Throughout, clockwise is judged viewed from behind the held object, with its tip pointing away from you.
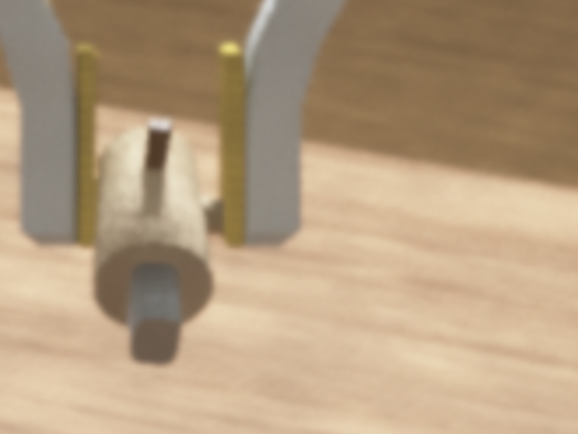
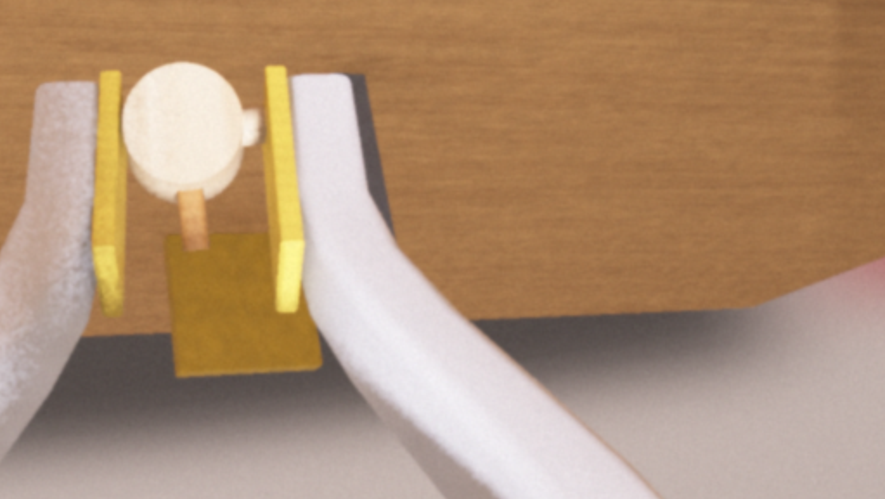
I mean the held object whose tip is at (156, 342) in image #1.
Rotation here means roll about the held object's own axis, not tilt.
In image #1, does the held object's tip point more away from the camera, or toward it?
Toward

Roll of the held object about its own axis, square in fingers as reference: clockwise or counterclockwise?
Counterclockwise
